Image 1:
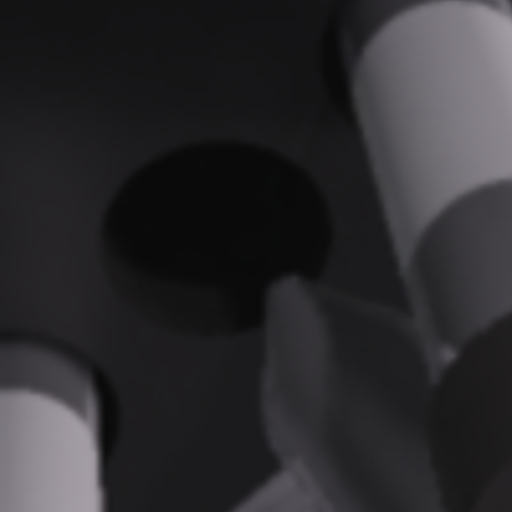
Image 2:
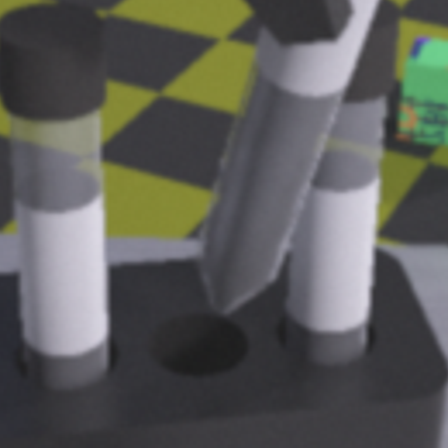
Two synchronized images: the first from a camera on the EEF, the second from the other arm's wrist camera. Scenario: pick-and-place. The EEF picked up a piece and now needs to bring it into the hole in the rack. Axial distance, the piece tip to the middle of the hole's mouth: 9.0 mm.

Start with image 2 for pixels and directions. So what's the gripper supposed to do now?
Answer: Swing the piece's rear end 11 degrees left and 14 degrees to the far side, pivoting on its tip. Move the piece 3.5 mm left and 1.9 mm to the far side. Then slide it straight in.
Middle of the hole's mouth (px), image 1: [217, 240]
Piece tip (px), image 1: [287, 296]
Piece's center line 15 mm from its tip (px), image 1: [381, 426]
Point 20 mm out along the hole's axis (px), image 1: [240, 396]
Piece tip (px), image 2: [221, 305]
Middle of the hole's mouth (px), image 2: [198, 344]
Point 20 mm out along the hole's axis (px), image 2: [199, 238]
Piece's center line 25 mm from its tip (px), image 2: [258, 195]
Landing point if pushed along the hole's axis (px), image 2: [220, 352]
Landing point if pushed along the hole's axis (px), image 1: [275, 232]
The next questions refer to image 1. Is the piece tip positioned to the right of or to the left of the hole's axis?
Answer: Right
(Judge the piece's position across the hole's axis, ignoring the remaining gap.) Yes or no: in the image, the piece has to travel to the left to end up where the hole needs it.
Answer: Yes
